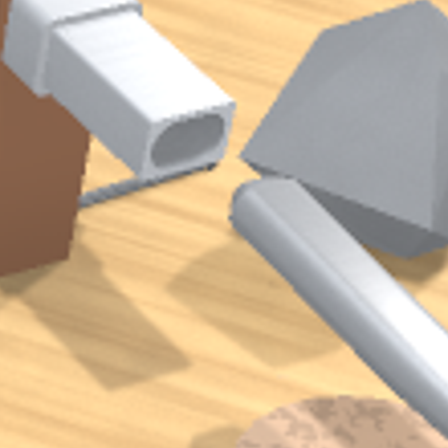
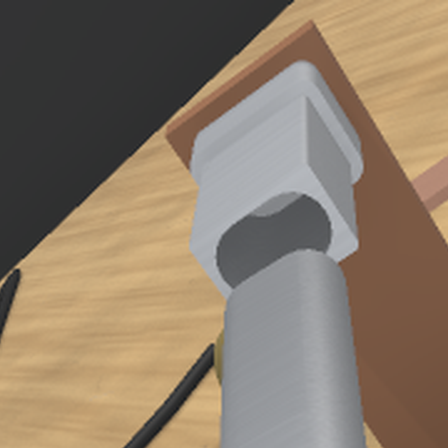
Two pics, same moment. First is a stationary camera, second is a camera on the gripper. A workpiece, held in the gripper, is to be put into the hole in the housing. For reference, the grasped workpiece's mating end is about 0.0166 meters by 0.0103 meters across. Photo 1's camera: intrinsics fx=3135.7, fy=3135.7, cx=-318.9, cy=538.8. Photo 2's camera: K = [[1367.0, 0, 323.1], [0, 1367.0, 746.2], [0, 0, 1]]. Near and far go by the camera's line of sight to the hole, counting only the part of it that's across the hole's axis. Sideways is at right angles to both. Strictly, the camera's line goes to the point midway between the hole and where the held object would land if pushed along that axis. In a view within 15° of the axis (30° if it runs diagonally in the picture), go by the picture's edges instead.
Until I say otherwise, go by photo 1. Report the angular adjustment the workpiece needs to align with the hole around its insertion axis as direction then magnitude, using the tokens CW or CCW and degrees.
CCW 2
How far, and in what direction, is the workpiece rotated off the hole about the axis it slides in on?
2 degrees clockwise
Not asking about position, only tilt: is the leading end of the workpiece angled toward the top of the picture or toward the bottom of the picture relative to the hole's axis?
Up
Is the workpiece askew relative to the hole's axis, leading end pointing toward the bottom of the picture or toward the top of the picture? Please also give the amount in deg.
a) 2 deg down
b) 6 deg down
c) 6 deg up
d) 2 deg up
d
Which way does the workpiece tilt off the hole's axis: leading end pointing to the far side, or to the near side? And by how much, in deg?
2 deg to the near side
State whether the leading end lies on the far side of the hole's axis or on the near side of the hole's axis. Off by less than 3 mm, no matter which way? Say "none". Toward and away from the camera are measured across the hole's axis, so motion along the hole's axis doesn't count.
none
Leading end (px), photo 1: (252, 191)
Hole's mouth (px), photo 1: (188, 141)
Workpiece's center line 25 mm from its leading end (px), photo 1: (328, 268)
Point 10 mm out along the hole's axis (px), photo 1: (217, 168)
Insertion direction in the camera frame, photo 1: [-0.46, -0.61, 0.64]
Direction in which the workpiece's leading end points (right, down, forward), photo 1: [-0.46, -0.64, 0.61]
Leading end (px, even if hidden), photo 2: (284, 288)
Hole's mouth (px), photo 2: (273, 245)
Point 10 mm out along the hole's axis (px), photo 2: (272, 271)
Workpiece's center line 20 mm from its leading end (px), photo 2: (287, 358)
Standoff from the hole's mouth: 19 mm
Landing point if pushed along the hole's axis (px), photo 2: (285, 238)
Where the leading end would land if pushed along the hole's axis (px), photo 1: (196, 139)
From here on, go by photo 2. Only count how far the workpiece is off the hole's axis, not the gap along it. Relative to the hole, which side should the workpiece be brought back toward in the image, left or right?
Left
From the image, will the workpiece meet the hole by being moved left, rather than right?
Yes
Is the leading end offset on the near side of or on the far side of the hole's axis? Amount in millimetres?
1 mm to the near side
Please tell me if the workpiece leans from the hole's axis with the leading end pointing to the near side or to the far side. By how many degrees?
2 deg to the near side
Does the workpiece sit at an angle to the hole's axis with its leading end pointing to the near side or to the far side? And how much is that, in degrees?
2 deg to the near side
